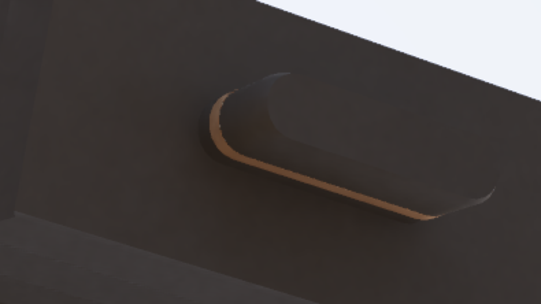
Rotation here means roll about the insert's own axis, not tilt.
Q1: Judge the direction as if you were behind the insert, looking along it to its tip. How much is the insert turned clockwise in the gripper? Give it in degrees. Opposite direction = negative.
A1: 30.8

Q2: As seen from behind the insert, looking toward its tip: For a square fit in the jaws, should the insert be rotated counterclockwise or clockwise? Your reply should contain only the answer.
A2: Counterclockwise

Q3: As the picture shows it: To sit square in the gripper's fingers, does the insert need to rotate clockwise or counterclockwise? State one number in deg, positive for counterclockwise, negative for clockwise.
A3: -30.8

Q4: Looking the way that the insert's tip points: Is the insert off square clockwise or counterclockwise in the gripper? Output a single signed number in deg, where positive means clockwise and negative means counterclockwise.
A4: 30.8
